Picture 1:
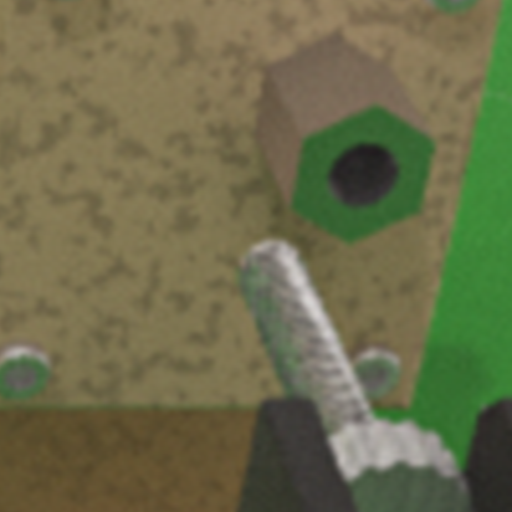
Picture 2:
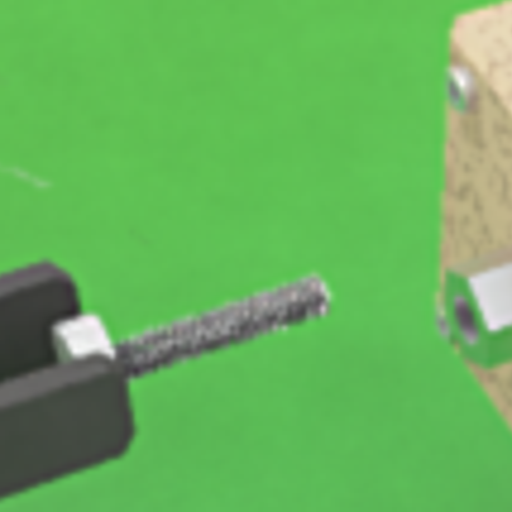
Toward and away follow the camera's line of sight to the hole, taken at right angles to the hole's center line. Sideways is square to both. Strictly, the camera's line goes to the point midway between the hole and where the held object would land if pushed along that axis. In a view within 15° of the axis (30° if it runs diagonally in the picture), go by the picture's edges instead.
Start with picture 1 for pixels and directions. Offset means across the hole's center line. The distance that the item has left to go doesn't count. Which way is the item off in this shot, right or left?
It's off to the left.
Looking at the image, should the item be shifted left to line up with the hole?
No
